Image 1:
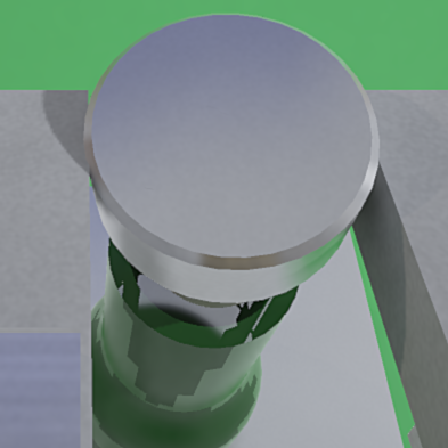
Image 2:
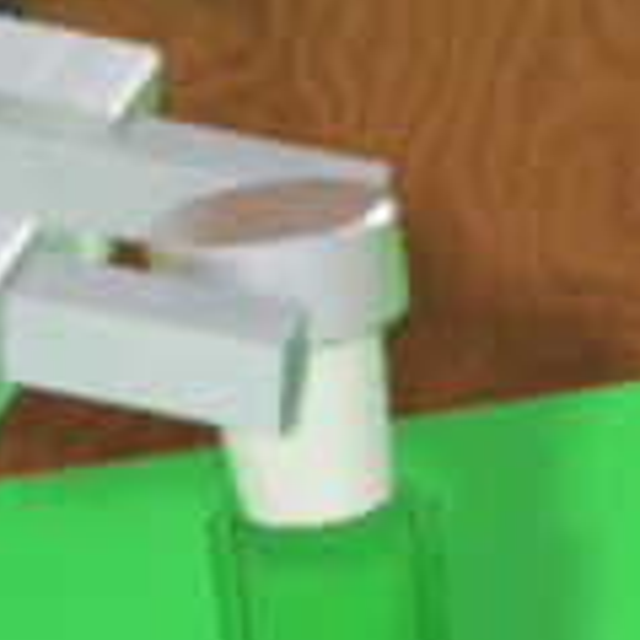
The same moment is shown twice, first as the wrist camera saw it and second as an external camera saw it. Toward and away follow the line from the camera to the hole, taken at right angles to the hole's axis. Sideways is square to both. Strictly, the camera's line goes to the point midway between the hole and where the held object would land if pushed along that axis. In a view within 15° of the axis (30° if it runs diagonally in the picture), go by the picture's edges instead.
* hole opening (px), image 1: [204, 252]
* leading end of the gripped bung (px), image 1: [212, 243]
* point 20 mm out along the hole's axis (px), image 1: [224, 190]
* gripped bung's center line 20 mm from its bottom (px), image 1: [219, 192]
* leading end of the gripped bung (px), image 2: [318, 499]
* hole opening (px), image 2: [323, 518]
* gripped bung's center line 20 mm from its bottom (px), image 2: [292, 351]
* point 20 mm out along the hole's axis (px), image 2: [306, 378]
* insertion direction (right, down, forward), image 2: [0.01, 0.82, 0.58]
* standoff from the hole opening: 3.2 mm
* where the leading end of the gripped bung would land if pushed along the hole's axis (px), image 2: [321, 521]
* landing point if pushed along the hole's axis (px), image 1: [209, 252]

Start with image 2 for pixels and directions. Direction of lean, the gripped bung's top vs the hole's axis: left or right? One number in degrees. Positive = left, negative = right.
3

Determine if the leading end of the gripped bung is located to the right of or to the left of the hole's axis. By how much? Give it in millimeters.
left, 0.3 mm

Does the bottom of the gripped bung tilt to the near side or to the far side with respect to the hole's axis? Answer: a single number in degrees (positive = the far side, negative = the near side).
-8

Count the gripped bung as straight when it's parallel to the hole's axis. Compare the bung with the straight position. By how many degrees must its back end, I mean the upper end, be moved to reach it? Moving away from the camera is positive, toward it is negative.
-8°

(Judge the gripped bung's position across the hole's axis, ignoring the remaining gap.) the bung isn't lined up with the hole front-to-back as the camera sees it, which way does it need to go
back, away from the camera

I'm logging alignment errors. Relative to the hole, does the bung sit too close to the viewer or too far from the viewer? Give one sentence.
It sits too close to the viewer.

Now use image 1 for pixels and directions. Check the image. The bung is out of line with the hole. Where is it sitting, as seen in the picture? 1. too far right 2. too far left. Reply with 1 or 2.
1

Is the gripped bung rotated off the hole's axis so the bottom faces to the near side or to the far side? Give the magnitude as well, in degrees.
far side, 7°

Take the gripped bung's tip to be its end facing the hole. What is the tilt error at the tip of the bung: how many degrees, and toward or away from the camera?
7° away from the camera

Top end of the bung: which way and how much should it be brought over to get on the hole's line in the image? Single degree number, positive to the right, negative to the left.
4°

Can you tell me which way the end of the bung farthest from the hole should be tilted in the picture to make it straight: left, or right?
Right
